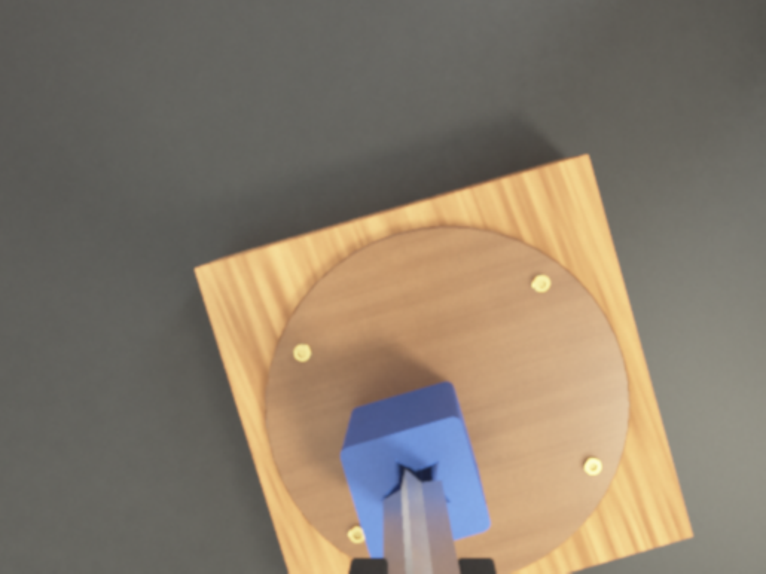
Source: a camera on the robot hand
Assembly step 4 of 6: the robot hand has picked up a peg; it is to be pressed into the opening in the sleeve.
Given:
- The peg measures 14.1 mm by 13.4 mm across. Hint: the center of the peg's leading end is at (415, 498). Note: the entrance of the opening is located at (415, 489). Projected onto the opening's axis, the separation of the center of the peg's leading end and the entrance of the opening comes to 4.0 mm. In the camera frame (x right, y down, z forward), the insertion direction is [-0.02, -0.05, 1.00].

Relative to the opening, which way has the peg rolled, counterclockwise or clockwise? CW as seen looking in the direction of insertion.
Clockwise
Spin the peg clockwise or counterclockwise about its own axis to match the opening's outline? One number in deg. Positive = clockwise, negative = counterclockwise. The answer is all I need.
-16.2
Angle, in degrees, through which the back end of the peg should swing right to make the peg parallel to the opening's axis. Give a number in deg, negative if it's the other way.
-2.4
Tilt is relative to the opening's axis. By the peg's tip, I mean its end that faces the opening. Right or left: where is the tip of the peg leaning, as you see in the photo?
left
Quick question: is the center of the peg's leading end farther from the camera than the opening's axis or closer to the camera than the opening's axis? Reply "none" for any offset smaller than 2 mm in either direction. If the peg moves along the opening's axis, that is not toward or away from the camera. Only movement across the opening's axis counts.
none
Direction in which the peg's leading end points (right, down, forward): [-0.06, -0.04, 1.00]
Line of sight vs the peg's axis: 25.6°
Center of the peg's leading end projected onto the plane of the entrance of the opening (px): (415, 490)
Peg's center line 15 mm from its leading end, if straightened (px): (415, 532)
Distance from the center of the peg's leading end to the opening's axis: 0.1 mm
